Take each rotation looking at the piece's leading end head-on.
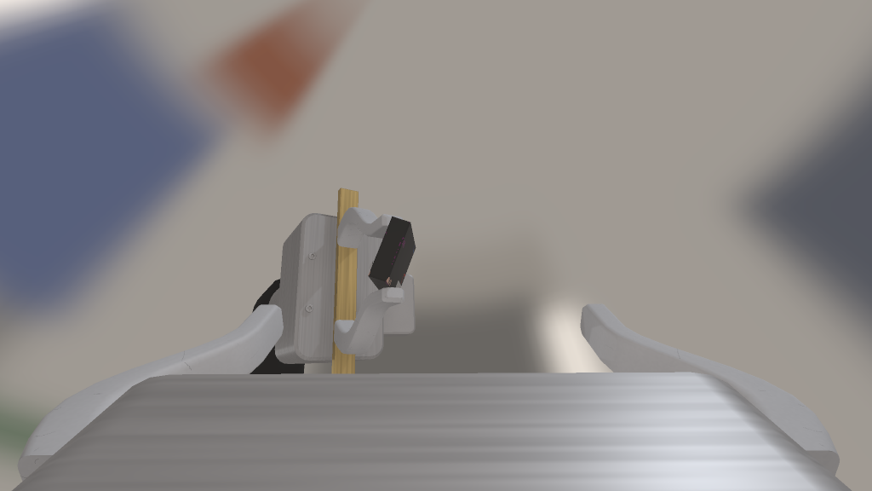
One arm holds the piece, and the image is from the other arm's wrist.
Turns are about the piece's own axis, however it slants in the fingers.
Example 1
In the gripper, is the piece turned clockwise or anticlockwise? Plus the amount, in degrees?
21° clockwise
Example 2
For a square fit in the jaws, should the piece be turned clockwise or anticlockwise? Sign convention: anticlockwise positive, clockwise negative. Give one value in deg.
21
